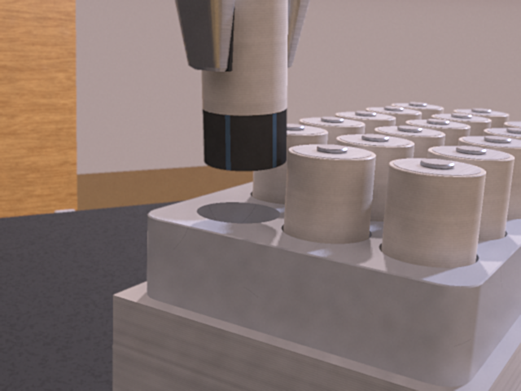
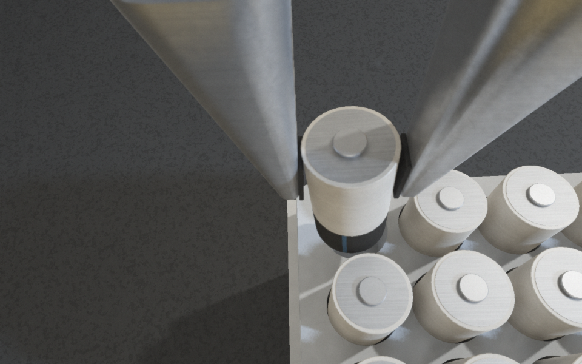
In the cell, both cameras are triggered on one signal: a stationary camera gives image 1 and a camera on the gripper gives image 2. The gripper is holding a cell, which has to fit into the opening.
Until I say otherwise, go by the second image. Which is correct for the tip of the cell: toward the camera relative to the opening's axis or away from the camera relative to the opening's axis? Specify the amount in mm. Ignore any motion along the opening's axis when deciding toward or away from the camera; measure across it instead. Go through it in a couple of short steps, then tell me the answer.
The second image: tip at [349, 220], opening at [354, 227]
The first image: tip at [245, 161], opening at [238, 212]
Let g be the gap along the axis, d the offset away from the second image's camera, and s the offset to the right in the second image
s ≈ -2.5 mm
In the second image it looks 2.3 mm out along the axis: 0.4 g + 0.92 d + 0.02 s = 2.3
In the first image it looks 16.1 mm out along the axis: 0.97 g + 0.2 d + 0.16 s = 16.1
Solving: g = 18.1 mm, d = -5.3 mm
So: Toward, 5.3 mm

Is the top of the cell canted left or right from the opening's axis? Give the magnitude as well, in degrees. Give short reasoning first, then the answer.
Tip at [349, 220]
50 mm back along its center line: [350, 144]
If it were straight, that would be at [367, 143]
The difference has a component of 16.6 px left
At about 3.86 px/mm, that's 16.6 / 3.86 = 4.3 mm
Its top leans asin(4.3 / 50) = 5° that way, so its tip points right
So: Left, 5°
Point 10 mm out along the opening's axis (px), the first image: [240, 182]
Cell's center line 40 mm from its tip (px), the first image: [244, 31]
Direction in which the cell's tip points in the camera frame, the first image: [0.00, 0.96, 0.28]
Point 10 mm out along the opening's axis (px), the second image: [357, 218]
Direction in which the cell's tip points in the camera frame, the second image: [0.13, 0.48, 0.87]
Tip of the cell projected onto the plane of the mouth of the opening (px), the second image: [345, 237]
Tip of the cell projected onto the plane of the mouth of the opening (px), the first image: [242, 216]
